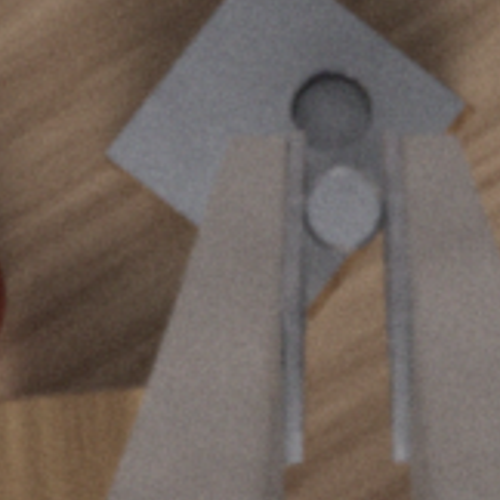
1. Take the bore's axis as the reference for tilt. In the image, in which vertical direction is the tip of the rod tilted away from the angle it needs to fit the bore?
Up
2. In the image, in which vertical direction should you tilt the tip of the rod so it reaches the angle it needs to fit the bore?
Down
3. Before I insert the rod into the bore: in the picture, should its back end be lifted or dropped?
Lifted
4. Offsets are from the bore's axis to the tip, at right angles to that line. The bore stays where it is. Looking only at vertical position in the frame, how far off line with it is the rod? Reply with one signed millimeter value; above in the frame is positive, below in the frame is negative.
-11.6 mm
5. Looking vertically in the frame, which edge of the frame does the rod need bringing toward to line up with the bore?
The top edge
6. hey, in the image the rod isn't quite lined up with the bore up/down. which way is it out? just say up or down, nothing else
down
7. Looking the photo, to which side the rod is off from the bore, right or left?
Right
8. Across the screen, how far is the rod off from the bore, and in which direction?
2.3 mm to the right
